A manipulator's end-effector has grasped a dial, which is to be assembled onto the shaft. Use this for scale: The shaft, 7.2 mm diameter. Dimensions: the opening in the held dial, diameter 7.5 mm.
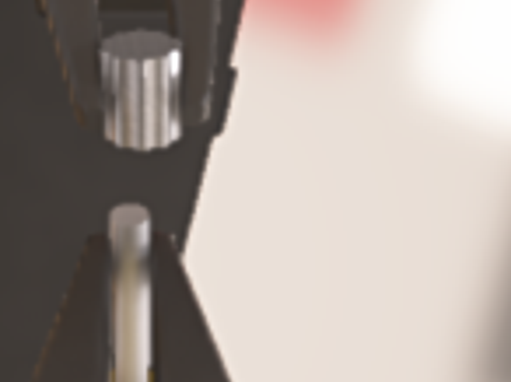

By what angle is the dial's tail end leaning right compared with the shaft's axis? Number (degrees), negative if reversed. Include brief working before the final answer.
Leading end at [142, 130]
10 mm back along its center line: [141, 80]
If it were straight, that would be at [141, 80]
The difference has a component of 0.0 px right
At about 5.7 px/mm, that's 0.0 / 5.7 = 0.0 mm
Its tail end leans asin(0.0 / 10) = 0° that way
So: 0
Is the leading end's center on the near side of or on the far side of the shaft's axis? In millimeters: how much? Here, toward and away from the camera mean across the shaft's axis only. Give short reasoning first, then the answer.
Leading end at [142, 130], shaft at [129, 215]
Gap along the axis ≈ 14.4 mm
Pushed straight on, it lands at [142, 196]
Its miss has a component of 18.5 px to the far side
Scale that way ≈ 2.98 px/mm
Offset = 18.5 / 2.98 = 6.2 mm
So: 6.2 mm to the far side
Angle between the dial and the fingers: 61°
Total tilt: 0°
